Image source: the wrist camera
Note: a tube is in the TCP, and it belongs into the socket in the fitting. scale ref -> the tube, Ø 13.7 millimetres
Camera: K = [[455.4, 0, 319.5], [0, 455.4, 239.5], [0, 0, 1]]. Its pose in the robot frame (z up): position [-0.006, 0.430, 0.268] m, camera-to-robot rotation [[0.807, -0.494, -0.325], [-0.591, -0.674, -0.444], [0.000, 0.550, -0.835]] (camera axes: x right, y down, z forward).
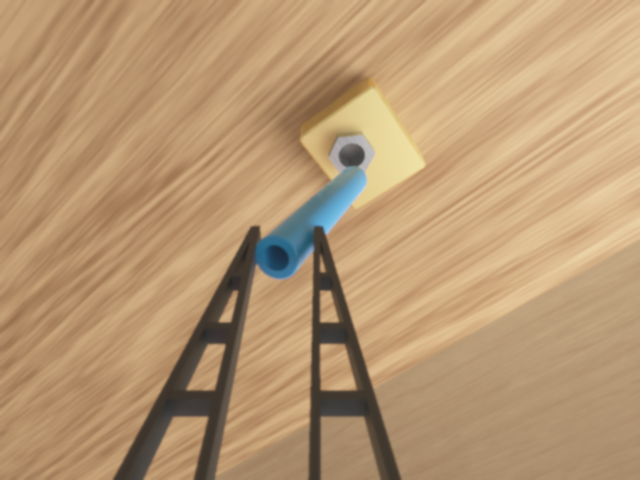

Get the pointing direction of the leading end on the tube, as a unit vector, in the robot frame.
[0.10, -0.34, -0.94]
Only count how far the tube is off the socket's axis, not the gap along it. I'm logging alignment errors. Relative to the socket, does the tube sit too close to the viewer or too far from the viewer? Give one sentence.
It sits too close to the viewer.
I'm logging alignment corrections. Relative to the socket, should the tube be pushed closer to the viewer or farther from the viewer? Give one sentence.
It should be pushed farther from the viewer.
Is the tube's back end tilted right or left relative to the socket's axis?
Left
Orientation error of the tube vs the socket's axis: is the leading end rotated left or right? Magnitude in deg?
14° right
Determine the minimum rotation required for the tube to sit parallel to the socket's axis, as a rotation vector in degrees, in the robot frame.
[20, 6, 0]
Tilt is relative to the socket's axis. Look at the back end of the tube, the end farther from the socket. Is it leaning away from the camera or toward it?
Toward it
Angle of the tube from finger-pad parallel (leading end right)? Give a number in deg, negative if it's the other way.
16
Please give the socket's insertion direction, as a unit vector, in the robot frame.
[0.00, 0.00, -1.00]
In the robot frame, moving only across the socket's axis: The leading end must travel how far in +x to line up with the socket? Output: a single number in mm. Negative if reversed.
-0.9
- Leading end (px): (353, 179)
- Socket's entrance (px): (351, 155)
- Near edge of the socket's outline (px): (350, 143)
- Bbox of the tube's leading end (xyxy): [339, 166, 367, 193]
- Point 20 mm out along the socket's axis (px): (354, 170)
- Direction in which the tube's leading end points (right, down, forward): [0.28, -0.34, 0.90]
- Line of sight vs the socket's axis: 23°
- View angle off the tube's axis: 18°
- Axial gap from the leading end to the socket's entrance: 38.7 mm
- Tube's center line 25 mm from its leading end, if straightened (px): (356, 204)
